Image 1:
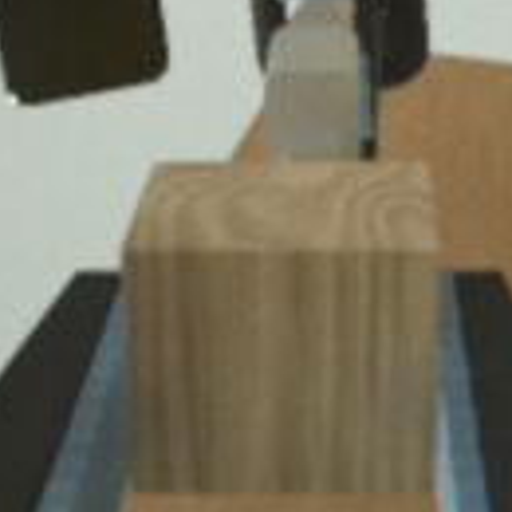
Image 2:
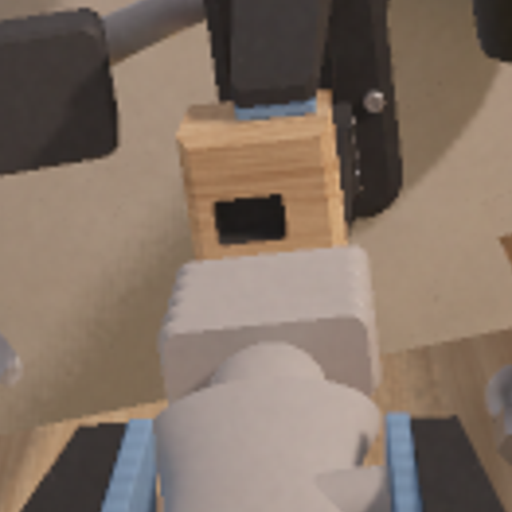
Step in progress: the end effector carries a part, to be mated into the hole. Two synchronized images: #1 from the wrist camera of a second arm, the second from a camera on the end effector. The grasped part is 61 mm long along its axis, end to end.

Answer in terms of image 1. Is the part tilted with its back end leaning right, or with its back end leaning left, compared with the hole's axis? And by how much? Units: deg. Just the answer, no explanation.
1° left
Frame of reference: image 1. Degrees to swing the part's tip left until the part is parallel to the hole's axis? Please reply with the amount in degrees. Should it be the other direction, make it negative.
1
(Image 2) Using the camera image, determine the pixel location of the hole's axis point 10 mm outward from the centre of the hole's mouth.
(245, 250)
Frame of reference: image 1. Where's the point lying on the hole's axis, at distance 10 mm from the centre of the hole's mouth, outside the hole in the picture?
(308, 188)
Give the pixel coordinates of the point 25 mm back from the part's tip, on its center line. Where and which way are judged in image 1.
(316, 96)
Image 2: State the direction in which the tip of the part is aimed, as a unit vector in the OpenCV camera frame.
[0.00, -0.20, 0.98]
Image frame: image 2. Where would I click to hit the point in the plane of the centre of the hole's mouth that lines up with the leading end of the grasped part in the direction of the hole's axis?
(282, 216)
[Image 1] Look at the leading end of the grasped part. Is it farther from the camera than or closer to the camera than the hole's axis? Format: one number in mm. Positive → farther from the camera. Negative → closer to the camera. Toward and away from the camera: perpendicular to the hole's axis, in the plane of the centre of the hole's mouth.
5
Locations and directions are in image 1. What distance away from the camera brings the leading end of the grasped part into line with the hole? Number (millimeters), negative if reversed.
-5
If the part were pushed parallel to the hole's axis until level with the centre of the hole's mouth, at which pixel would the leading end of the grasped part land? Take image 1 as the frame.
(303, 285)
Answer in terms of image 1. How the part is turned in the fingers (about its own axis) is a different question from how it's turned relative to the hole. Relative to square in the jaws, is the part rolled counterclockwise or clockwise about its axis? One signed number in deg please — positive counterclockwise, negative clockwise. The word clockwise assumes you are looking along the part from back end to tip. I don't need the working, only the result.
5
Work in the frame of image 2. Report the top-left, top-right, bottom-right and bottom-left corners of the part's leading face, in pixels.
(239, 257), (309, 249), (315, 292), (245, 300)
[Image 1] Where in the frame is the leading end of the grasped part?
(312, 189)
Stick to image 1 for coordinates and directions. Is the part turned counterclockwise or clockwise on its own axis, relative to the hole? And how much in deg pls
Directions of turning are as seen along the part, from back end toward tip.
0°
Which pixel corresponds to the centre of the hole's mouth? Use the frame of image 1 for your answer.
(303, 241)
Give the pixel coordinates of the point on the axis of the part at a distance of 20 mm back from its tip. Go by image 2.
(270, 357)
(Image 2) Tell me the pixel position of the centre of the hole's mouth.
(250, 220)
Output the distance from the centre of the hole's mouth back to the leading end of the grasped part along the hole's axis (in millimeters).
18
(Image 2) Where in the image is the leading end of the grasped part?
(277, 275)
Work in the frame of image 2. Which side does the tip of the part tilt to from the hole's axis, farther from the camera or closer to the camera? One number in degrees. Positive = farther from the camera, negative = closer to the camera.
1
